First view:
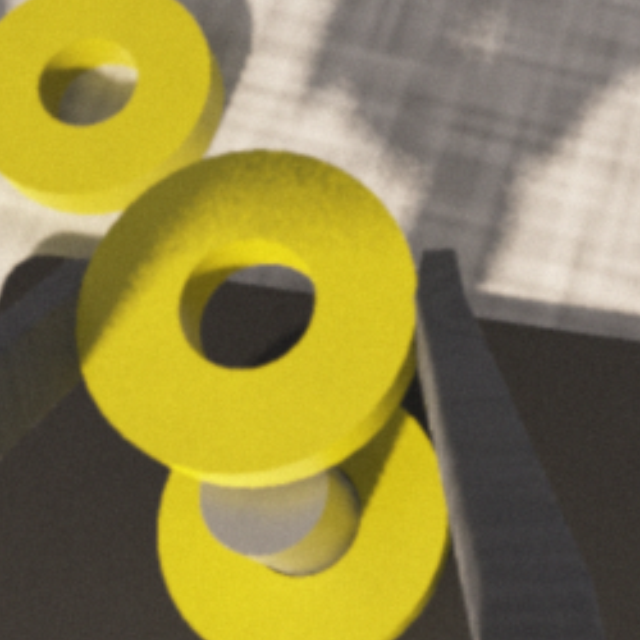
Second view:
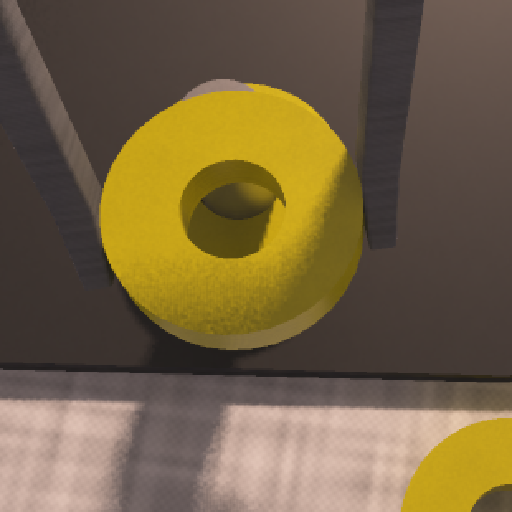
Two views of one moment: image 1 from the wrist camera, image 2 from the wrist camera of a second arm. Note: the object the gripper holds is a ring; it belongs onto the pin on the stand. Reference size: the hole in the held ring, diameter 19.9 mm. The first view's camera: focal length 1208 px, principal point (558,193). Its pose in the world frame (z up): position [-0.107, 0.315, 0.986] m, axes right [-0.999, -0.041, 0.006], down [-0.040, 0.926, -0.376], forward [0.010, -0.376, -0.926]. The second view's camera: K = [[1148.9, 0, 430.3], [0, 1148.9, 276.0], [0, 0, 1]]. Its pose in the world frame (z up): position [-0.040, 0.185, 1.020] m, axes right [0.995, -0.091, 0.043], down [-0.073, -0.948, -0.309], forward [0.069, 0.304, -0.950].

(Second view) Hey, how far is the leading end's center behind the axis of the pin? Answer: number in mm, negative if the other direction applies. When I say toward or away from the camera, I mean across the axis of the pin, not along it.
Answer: -24.5
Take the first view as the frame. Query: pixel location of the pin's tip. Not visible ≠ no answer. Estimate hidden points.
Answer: (263,489)
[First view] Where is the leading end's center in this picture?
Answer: (264,324)
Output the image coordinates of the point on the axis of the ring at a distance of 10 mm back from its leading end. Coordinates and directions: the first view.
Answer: (249,305)
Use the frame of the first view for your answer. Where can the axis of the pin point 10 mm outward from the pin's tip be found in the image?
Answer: (247,478)
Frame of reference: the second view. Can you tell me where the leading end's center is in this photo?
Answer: (239,229)
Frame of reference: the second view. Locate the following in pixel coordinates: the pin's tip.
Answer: (221,120)
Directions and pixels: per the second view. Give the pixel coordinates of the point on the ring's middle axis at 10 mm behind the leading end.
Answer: (233,210)
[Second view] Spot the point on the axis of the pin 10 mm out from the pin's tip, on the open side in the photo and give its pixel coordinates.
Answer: (215,98)
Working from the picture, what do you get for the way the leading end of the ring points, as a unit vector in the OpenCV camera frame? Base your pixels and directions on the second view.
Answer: [-0.04, 0.31, 0.95]
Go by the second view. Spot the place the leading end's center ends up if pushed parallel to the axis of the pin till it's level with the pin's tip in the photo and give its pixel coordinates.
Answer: (240,232)
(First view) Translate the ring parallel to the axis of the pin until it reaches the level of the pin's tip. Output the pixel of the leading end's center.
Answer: (266,327)
